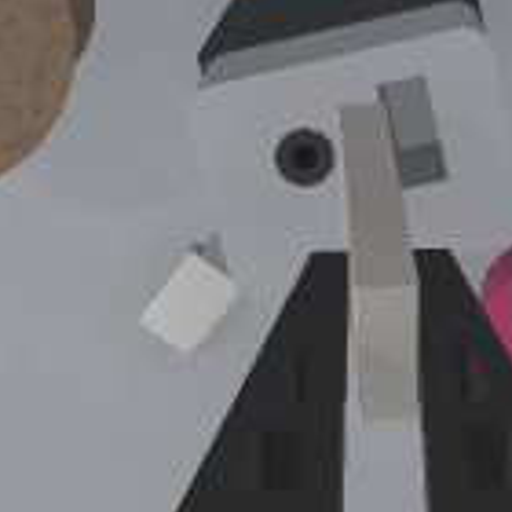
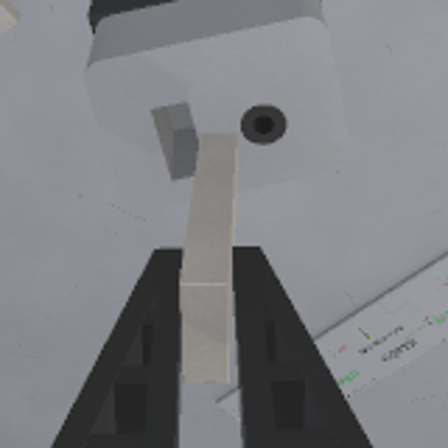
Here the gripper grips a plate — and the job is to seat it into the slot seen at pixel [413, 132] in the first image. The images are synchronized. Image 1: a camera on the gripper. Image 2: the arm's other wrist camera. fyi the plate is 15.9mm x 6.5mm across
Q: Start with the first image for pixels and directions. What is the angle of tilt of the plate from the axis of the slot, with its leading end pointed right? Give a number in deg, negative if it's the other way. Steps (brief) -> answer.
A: Leading end at (362, 155)
30 mm back along its center line: (376, 264)
If it were straight, that would be at (360, 237)
The difference has a component of 14.7 px right
At about 8.59 px/mm, that's 14.7 / 8.59 = 1.7 mm
Its back end leans asin(1.7 / 30) = 3° that way, so its leading end points left
So: -3

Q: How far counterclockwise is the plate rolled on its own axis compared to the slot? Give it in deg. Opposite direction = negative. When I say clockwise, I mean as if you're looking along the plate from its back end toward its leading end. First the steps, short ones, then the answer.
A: Across its leading end, its midline runs from (339, 156) to (385, 154)
Matched to the slot, that would run from (340, 161) to (385, 150)
So it's rolled about 12° clockwise
So: -12

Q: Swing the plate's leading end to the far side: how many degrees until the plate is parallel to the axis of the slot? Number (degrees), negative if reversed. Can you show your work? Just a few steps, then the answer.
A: If it were straight, the plate would be seen about 18° from end-on
It's seen about 25° from end-on
Its back end leans 25 - 18 = 7° to the far side, so its leading end points to the near side
So: 7

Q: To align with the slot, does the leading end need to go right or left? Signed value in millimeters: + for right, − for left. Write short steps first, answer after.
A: Leading end at (362, 155), slot at (413, 132)
Gap along the axis ≈ 10.6 mm
Pushed straight in, it lands at (363, 133)
Its miss has a component of 49.7 px left
Scale that way ≈ 6.7 px/mm
Offset = 49.7 / 6.7 = 7.4 mm
So: 7.4

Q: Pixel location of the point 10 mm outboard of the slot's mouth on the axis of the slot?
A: (415, 153)

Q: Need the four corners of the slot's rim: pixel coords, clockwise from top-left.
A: (376, 85), (424, 74), (449, 179), (401, 190)

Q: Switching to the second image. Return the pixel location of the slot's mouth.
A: (179, 142)

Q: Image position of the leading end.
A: (219, 172)

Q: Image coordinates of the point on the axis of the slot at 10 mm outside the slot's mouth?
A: (178, 170)

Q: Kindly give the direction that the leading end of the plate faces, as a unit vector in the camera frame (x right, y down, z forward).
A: [0.03, -0.33, 0.94]

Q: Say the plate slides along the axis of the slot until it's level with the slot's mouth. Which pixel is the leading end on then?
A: (217, 141)
